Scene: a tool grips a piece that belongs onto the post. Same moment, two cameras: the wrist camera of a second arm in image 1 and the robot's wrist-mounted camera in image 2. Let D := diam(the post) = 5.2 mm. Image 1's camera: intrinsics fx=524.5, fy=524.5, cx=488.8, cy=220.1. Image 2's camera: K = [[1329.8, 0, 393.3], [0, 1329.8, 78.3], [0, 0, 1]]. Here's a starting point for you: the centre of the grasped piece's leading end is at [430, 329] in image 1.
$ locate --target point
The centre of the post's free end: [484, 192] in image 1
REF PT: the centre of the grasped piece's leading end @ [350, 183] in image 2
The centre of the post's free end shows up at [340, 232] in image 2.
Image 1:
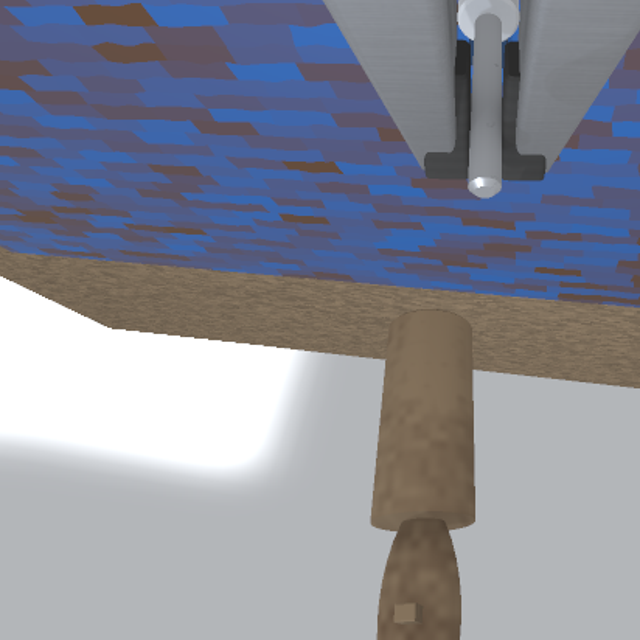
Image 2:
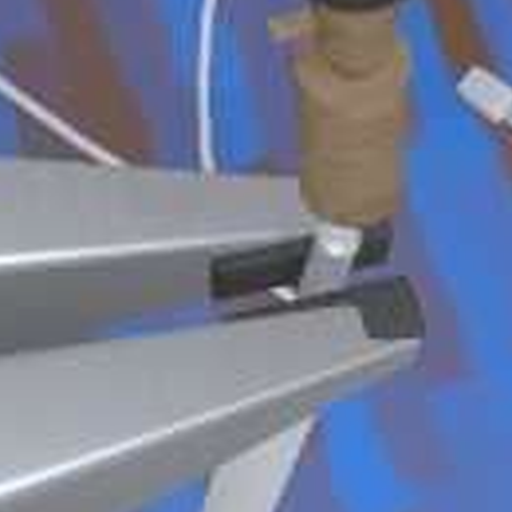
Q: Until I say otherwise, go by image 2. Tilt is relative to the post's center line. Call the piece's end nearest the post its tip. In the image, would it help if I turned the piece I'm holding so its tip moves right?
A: No
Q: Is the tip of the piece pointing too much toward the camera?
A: No
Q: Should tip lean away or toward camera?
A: toward
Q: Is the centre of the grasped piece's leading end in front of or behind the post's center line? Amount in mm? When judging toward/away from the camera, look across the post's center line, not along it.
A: in front, 8.0 mm
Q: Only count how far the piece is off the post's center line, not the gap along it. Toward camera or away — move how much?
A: 8.0 mm away from the camera.
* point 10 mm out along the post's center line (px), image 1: [483, 249]
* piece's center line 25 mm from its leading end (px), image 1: [421, 572]
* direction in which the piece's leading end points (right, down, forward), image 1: [-0.04, -0.77, 0.64]
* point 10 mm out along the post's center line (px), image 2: [356, 190]
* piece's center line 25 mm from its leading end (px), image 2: [354, 32]
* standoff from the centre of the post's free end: 23.8 mm
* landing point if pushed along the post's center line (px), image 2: [312, 288]
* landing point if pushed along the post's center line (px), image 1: [442, 171]
